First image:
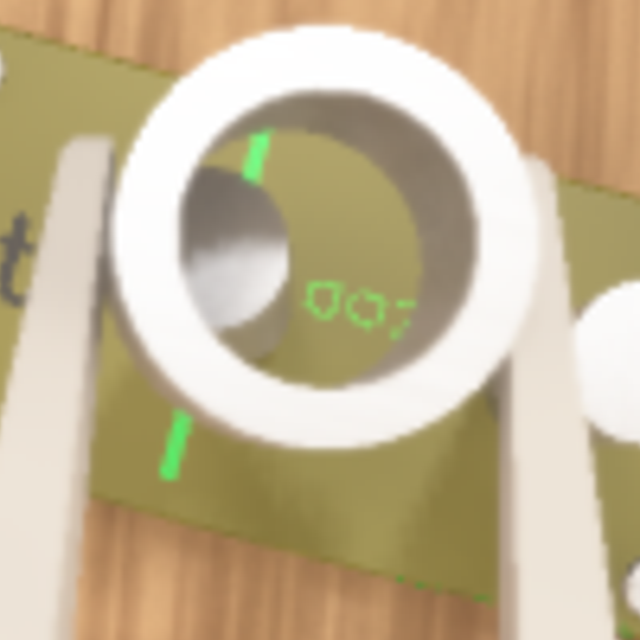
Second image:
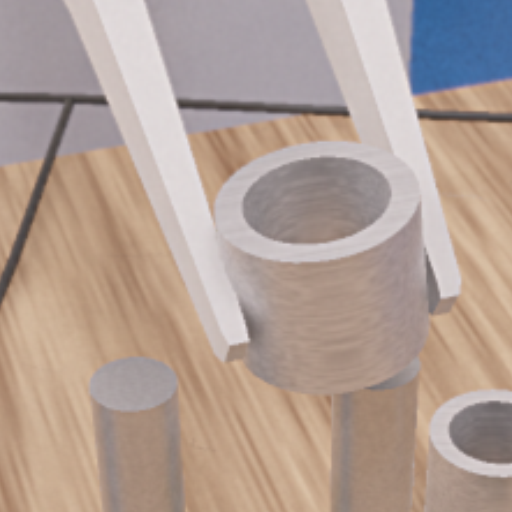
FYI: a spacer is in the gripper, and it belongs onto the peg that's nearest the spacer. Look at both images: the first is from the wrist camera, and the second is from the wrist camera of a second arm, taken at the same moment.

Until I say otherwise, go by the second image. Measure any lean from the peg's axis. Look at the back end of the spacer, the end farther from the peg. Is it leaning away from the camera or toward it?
Toward it
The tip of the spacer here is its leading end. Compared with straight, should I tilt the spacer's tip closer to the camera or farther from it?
Closer to the camera.
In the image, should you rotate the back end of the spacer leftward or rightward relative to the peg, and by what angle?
Rightward, 6.2°
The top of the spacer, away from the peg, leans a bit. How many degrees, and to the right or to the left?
6.2° to the left
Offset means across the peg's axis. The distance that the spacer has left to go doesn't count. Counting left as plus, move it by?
-6 mm
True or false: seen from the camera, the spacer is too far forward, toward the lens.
True
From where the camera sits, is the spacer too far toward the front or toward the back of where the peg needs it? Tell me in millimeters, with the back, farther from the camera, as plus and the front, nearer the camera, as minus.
-1 mm
